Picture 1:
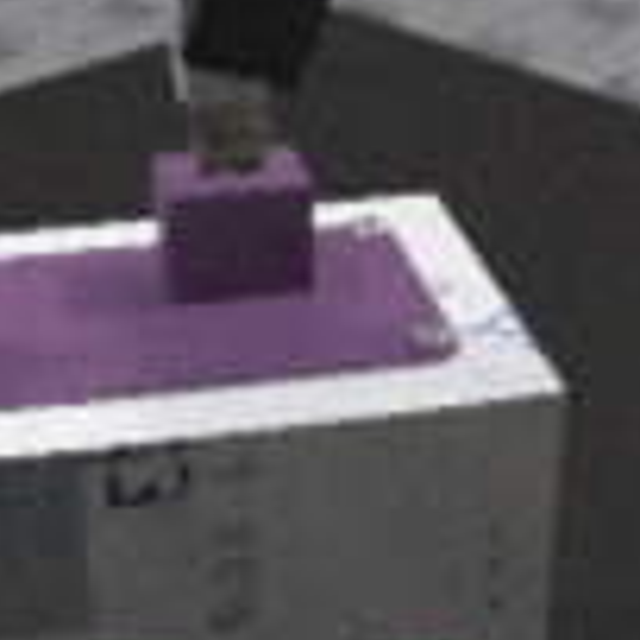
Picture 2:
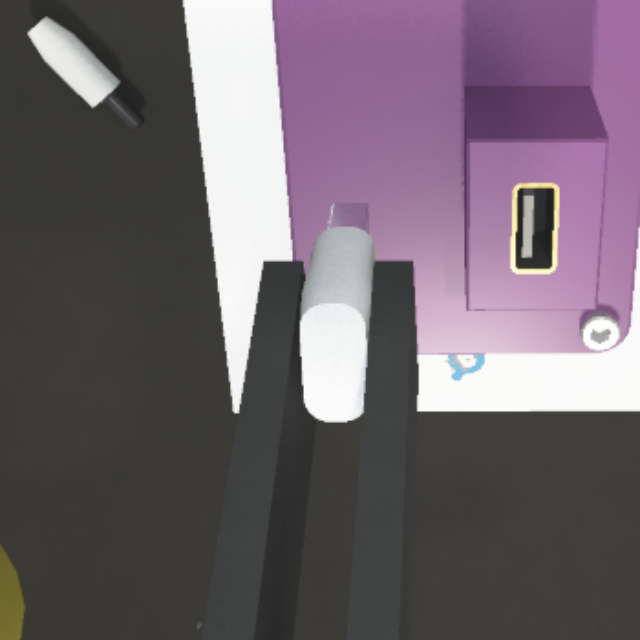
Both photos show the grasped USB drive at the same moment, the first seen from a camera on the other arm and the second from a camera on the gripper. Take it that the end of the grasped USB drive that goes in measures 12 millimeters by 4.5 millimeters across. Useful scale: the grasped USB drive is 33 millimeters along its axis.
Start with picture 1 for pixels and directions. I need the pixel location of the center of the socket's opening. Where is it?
[231, 169]
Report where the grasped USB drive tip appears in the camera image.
[233, 161]
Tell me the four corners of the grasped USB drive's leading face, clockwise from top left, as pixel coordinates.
[196, 163], [265, 149], [270, 159], [200, 172]
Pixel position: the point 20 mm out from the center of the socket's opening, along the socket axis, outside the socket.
[228, 66]
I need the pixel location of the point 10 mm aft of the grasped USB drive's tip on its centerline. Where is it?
[225, 105]
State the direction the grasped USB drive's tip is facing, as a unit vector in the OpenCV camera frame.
[0.12, 0.92, 0.36]
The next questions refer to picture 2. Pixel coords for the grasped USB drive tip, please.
[352, 247]
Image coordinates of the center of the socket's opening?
[534, 229]
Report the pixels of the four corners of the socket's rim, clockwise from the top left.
[517, 187], [555, 187], [551, 269], [515, 269]
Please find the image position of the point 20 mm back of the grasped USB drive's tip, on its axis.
[342, 312]
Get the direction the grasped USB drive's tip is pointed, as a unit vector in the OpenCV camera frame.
[-0.04, -0.38, 0.92]
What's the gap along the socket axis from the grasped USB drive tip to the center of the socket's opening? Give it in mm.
12.2 mm
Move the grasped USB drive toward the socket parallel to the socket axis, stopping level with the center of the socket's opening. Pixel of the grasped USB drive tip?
[359, 206]
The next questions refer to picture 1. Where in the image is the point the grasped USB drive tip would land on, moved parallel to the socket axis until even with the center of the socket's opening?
[234, 227]
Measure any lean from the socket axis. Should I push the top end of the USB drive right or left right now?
Right
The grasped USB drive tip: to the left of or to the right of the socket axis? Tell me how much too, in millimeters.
right, 0.4 mm
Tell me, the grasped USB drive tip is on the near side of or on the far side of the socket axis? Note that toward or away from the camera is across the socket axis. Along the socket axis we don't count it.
near side
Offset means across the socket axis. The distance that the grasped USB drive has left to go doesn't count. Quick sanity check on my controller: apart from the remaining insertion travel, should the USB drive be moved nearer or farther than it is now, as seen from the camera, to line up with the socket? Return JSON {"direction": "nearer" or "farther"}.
{"direction": "farther"}
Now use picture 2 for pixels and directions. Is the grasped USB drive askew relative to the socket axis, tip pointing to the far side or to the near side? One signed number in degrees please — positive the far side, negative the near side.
6
